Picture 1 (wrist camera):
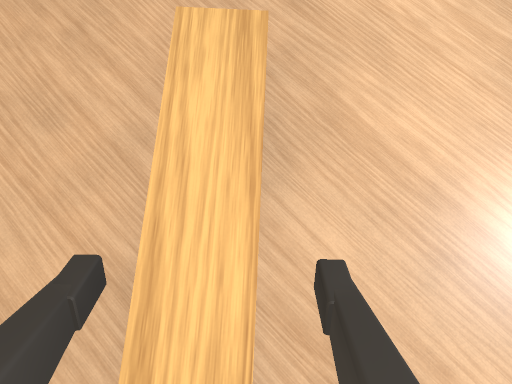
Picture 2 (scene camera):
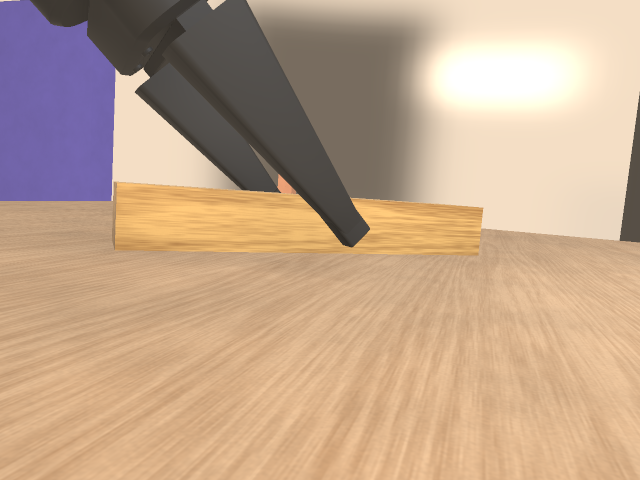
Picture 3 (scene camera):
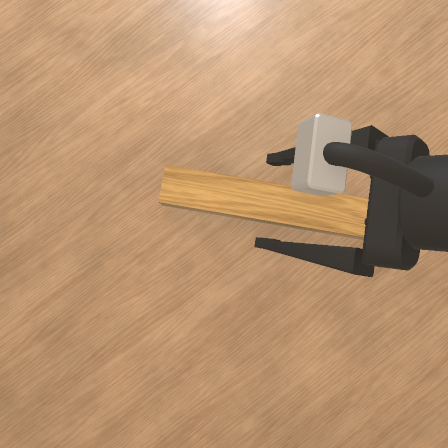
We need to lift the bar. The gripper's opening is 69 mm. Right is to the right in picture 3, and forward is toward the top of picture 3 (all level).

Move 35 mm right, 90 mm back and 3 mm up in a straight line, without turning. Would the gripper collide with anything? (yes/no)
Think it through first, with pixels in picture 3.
Path of the gripper's tip: (264, 201) to (304, 298)
Height above the table: 11 mm to 14 mm
After 24 mm, a finger hits the bar at (276, 186).
Answer: yes
